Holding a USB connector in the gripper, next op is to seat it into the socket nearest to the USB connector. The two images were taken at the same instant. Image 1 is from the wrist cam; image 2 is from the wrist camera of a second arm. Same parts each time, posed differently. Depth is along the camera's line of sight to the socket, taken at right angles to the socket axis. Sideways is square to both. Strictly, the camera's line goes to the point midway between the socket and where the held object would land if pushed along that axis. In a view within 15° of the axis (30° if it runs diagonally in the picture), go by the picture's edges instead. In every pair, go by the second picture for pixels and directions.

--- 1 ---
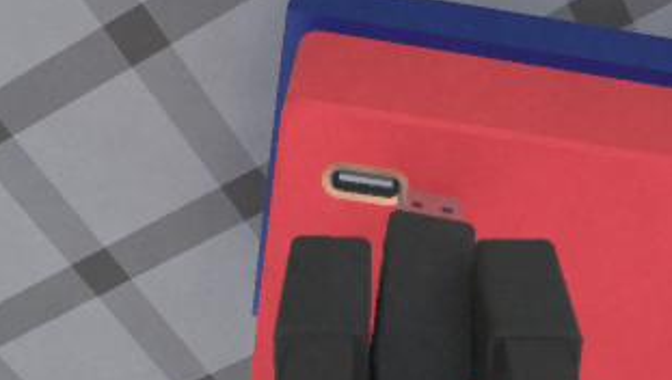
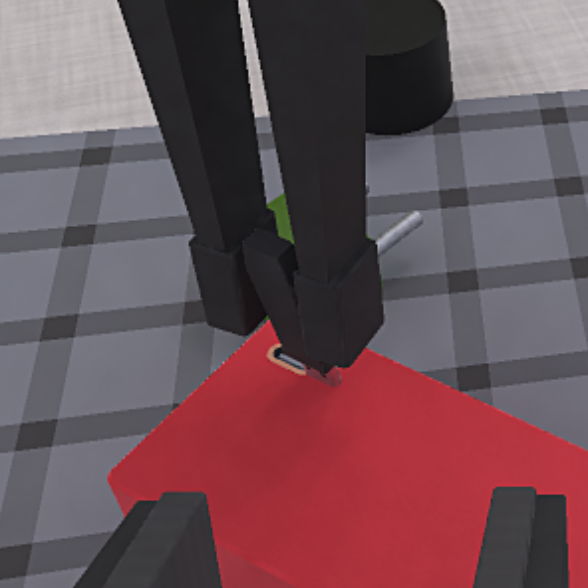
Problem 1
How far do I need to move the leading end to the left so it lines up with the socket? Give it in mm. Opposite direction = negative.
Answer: 4.8
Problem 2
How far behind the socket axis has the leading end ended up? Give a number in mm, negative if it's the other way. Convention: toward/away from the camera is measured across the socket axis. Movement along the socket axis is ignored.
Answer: -6.9

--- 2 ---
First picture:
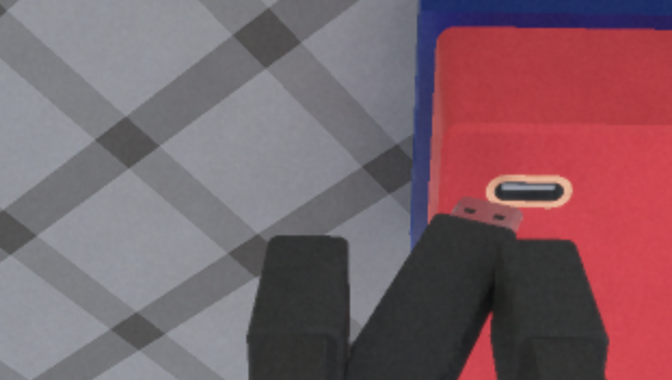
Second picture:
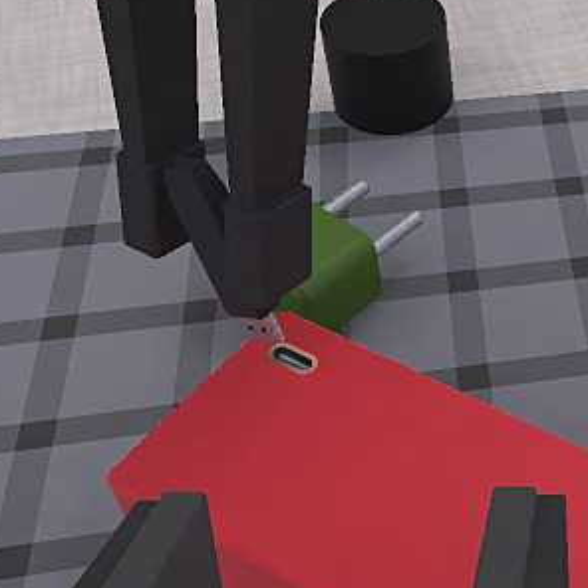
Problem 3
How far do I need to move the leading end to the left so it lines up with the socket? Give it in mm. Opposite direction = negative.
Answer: -3.4
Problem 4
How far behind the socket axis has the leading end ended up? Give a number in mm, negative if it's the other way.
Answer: 3.7
